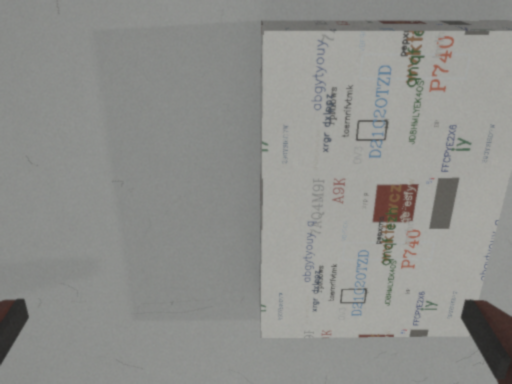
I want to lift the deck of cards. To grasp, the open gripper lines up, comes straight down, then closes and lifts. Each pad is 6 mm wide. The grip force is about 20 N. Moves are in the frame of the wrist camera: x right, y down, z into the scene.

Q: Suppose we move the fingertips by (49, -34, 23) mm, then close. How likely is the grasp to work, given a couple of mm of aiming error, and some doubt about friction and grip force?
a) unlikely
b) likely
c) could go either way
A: b
